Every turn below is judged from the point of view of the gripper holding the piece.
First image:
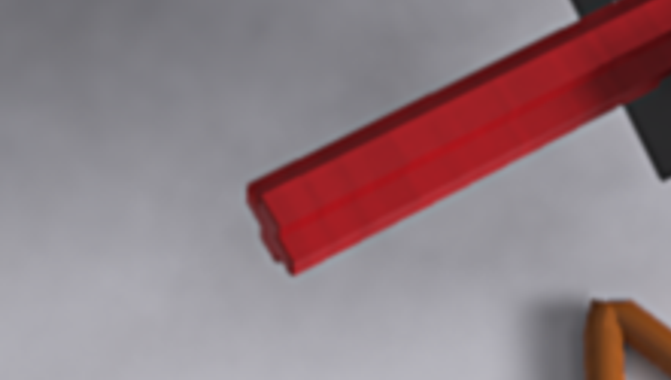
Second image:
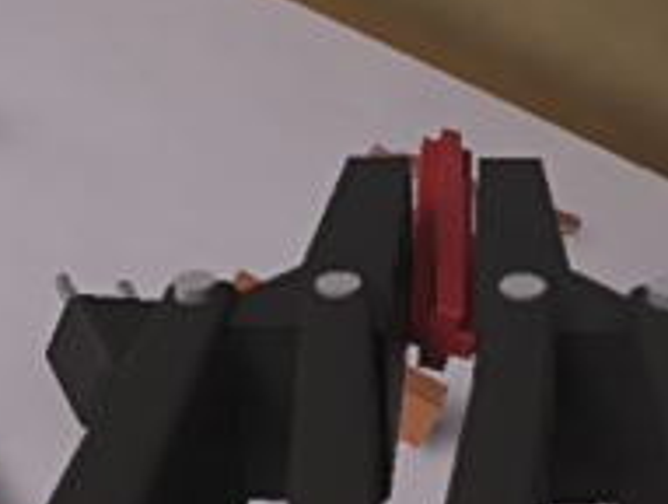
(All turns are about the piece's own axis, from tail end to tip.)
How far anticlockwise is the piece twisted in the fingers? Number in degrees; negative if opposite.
-17
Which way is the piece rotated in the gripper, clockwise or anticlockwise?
Clockwise
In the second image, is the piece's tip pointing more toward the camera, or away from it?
Away
